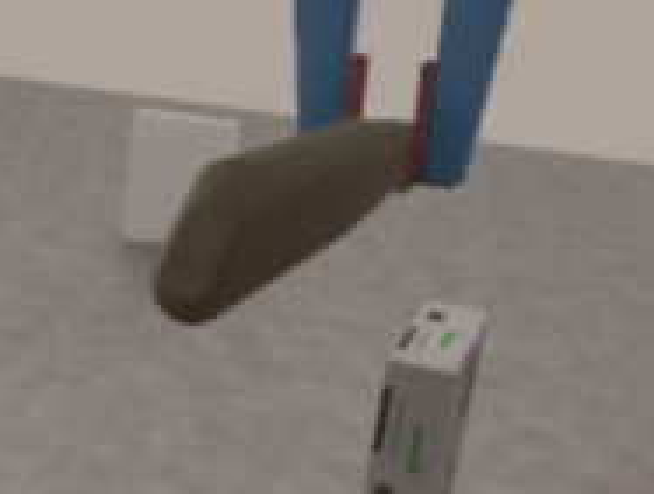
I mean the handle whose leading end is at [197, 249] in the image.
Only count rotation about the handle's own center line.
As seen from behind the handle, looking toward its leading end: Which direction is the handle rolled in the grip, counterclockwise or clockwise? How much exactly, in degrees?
counterclockwise, 22°
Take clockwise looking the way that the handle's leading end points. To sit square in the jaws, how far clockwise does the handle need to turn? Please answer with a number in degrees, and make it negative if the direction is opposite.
22
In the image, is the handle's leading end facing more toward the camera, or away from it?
toward
